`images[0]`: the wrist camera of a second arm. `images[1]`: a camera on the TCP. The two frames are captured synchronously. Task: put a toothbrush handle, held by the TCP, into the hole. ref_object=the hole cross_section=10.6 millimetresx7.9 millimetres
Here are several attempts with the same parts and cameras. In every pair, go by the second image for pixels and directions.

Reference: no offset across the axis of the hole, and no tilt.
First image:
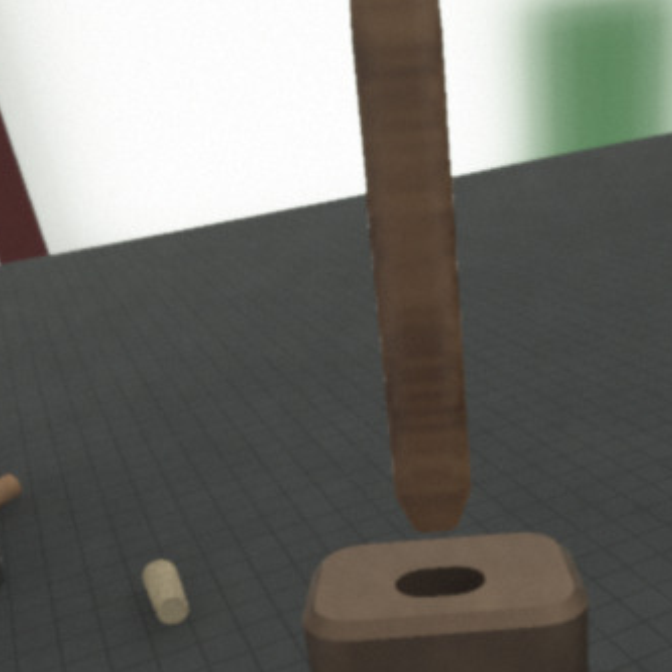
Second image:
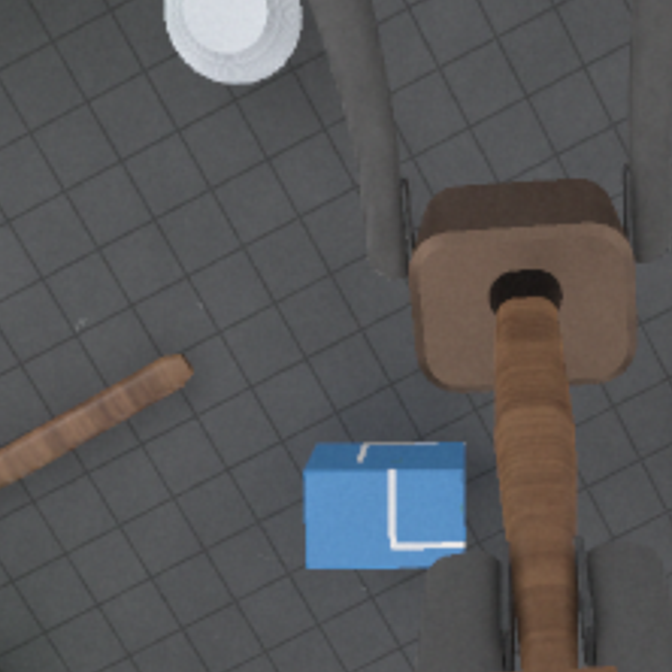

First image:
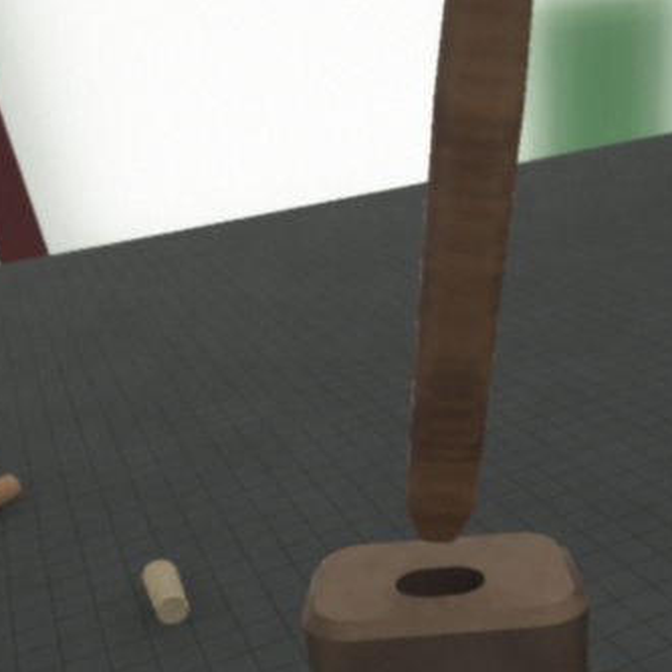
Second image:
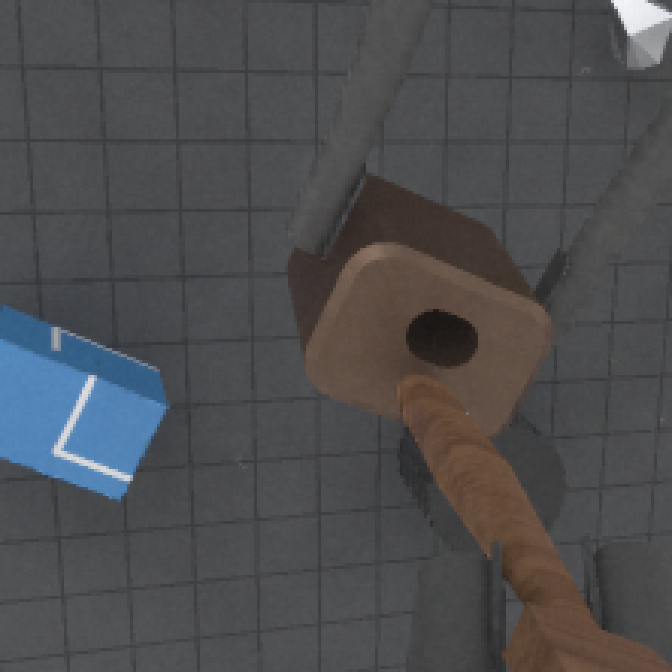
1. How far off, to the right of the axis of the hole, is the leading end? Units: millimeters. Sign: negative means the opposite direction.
-6
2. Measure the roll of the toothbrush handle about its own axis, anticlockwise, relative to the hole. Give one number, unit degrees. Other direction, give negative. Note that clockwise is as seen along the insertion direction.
1
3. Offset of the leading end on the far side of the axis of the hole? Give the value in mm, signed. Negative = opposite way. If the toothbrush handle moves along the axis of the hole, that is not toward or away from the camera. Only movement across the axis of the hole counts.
5
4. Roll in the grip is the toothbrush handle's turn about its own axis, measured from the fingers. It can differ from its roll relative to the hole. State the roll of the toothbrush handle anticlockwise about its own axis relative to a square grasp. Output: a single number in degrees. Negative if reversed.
-28
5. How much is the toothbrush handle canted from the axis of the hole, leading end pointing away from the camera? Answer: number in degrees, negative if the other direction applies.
14
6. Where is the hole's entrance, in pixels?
[442, 339]
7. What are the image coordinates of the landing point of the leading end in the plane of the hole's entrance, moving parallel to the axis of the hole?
[418, 384]
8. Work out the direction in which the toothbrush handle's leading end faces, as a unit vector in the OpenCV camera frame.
[-0.20, -0.19, 0.96]

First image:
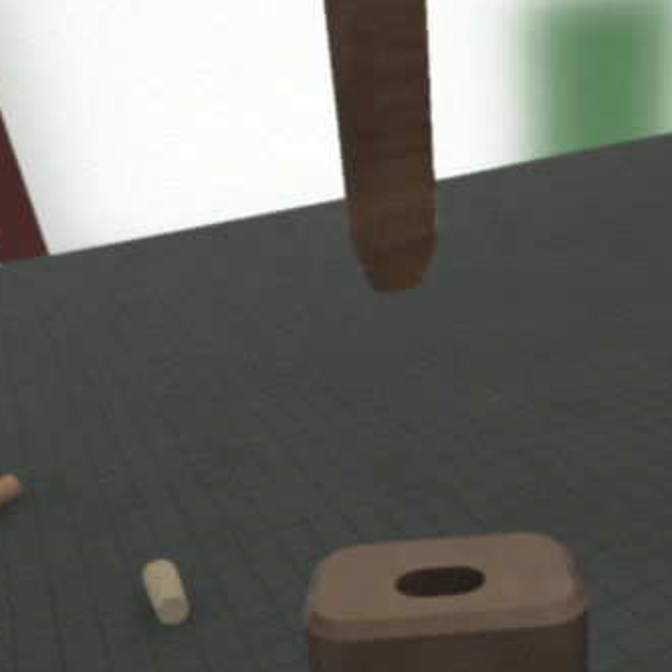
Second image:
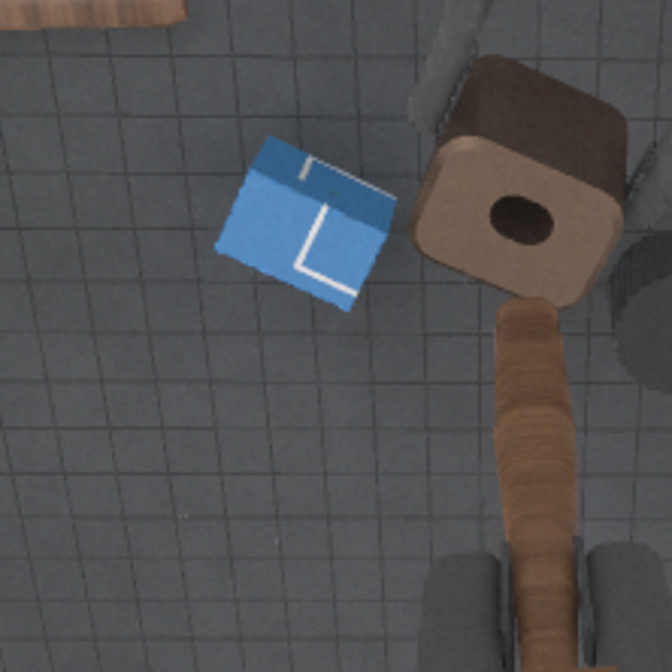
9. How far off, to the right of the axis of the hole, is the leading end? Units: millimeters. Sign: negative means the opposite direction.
3
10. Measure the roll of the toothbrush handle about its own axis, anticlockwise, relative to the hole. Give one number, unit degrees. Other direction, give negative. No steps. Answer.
28
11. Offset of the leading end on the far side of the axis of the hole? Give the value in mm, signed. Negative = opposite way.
-4
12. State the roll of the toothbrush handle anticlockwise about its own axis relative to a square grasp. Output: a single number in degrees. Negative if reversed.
0
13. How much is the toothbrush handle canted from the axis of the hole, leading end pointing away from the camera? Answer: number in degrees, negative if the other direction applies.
16
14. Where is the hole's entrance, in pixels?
[521, 220]
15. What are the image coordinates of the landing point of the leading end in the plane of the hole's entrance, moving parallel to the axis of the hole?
[544, 199]
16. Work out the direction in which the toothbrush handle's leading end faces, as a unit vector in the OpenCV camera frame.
[-0.02, -0.34, 0.94]

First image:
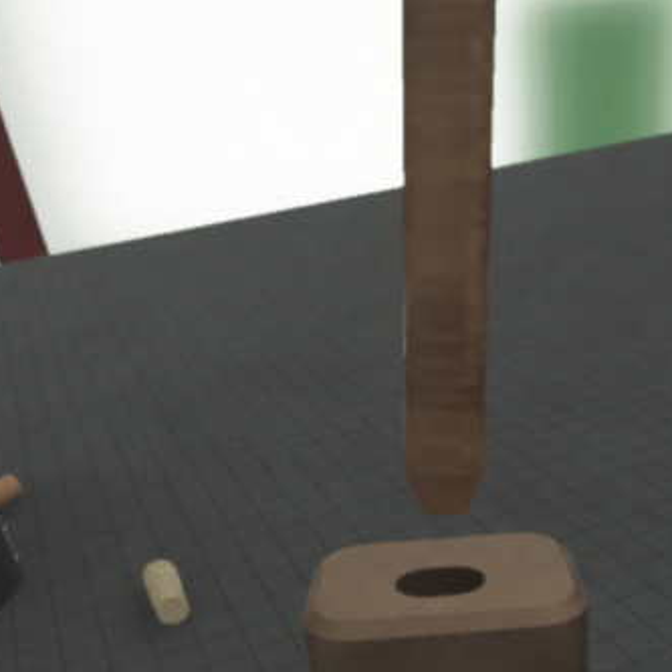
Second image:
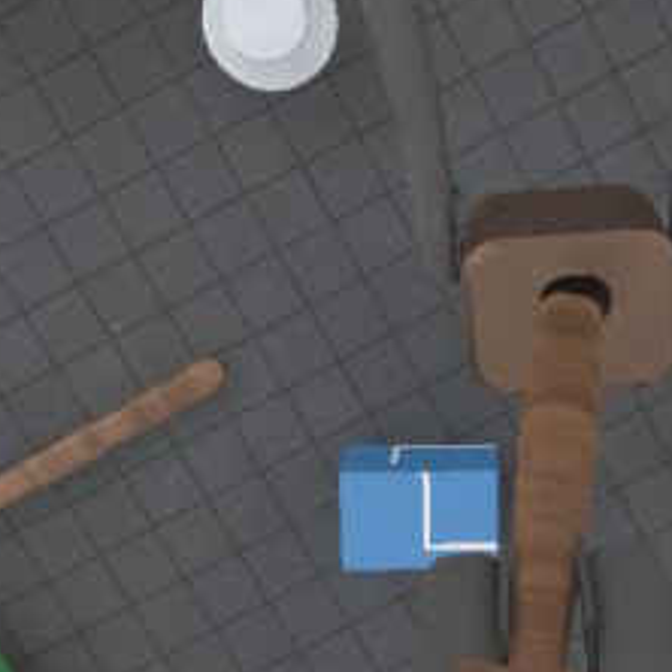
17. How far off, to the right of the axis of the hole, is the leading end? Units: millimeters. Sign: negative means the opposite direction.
-1
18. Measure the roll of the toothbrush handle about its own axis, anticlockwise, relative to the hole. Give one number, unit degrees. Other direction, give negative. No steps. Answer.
-13
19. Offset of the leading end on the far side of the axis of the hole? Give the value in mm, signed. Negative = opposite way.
-2
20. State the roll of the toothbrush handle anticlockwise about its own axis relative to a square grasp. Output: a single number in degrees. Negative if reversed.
-13
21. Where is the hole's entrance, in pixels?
[576, 302]
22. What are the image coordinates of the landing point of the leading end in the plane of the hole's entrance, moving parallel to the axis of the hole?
[568, 288]
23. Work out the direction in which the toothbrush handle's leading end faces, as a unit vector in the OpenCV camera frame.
[0.05, -0.34, 0.94]

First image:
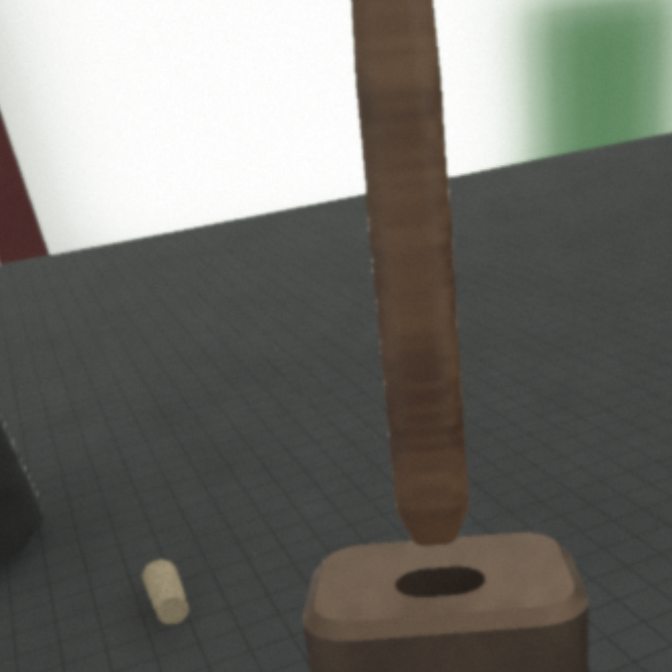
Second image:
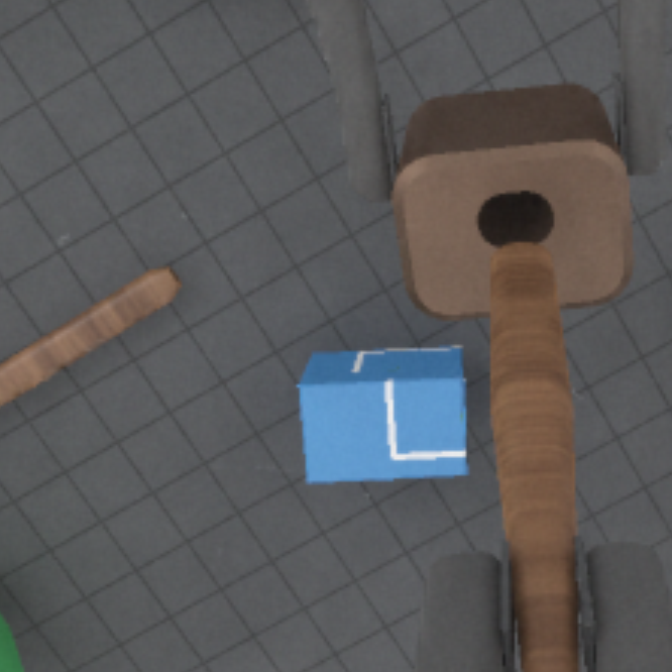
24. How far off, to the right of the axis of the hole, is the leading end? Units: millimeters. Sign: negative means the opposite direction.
0
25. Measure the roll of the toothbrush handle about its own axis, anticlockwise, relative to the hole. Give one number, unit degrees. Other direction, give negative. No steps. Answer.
-2
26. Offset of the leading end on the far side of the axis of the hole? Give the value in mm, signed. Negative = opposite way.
4
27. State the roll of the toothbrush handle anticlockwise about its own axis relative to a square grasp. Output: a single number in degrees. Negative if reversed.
0
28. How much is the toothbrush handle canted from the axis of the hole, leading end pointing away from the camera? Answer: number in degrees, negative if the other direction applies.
0
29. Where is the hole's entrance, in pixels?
[515, 220]
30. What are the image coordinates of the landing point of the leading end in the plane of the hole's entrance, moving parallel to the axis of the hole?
[520, 245]
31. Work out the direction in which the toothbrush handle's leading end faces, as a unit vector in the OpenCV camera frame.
[-0.03, -0.43, 0.90]

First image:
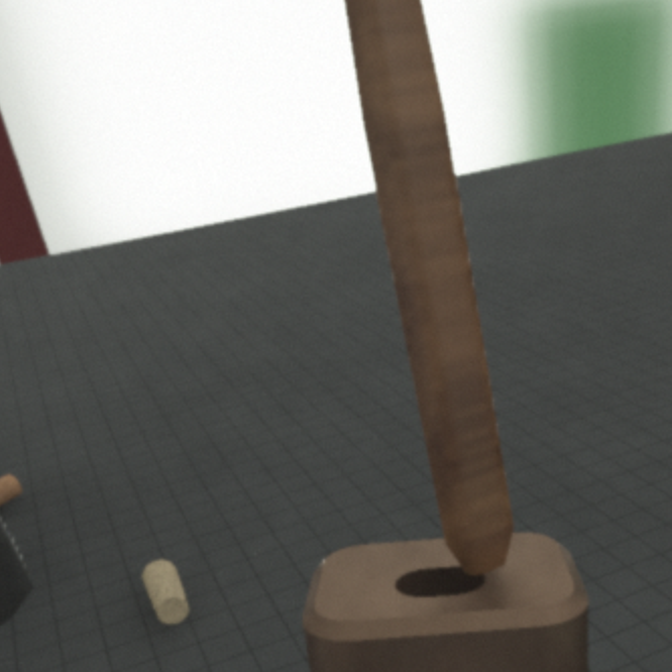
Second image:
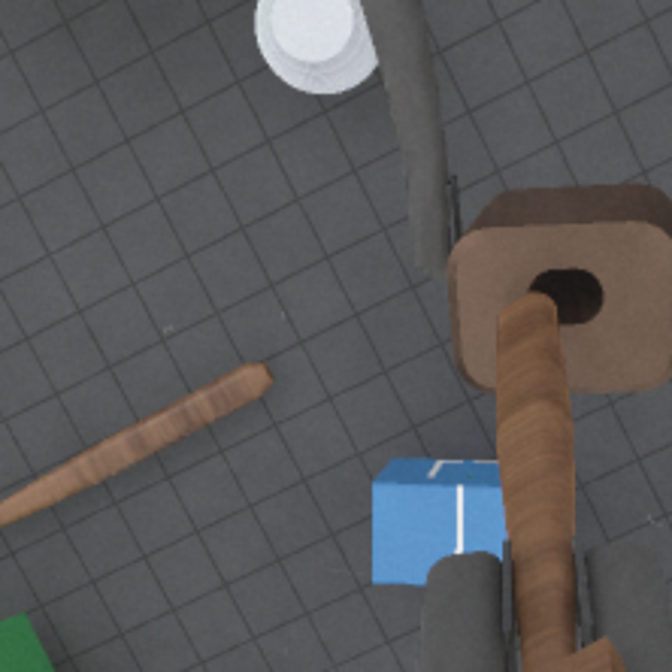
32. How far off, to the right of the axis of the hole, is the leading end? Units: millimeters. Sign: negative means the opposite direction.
-5
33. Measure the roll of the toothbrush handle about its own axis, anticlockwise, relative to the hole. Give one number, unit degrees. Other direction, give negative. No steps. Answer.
28
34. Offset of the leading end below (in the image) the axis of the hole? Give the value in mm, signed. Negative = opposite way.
2
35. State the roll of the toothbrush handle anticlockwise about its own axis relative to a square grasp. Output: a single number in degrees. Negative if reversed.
28
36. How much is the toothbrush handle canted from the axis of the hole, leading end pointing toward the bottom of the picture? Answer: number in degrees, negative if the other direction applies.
-2
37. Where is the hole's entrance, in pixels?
[565, 297]
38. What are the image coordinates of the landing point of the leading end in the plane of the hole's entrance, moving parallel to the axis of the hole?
[527, 308]
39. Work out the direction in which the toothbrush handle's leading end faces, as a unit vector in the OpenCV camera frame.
[-0.02, -0.34, 0.94]
